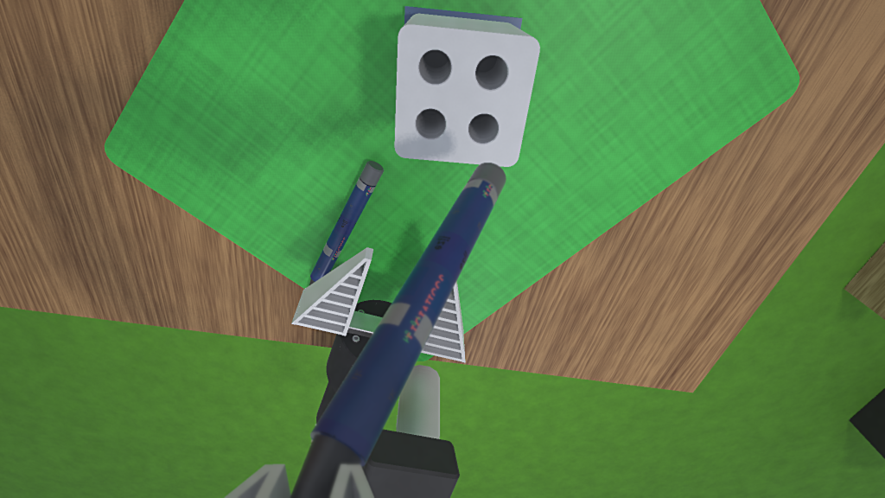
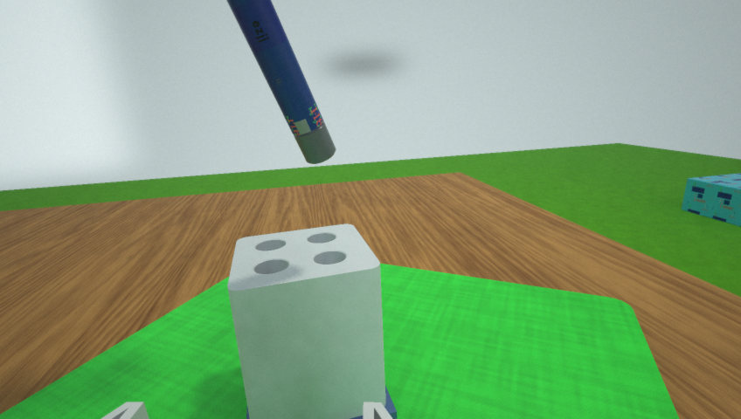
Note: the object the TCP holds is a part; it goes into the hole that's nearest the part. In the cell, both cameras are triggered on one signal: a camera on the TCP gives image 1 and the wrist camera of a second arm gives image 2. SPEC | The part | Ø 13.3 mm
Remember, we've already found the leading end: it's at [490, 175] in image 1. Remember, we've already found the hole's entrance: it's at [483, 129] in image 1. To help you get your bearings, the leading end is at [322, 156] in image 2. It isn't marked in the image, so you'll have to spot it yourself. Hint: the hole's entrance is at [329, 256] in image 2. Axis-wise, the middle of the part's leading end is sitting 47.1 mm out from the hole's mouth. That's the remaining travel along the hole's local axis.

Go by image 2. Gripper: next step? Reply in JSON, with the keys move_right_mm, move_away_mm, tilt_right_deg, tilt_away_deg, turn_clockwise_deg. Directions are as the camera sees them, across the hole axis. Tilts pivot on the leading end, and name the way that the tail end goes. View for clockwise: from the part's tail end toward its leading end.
{"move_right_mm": -0.2, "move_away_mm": 4.7, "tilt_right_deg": 19, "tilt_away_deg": 15, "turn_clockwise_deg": 0}
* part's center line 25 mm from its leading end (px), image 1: [470, 211]
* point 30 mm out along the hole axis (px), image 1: [489, 150]
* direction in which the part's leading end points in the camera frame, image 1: [0.37, -0.62, 0.69]
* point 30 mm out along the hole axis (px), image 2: [324, 193]
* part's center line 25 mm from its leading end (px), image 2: [295, 100]
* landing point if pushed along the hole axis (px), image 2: [330, 261]
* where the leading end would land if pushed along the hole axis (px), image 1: [481, 138]
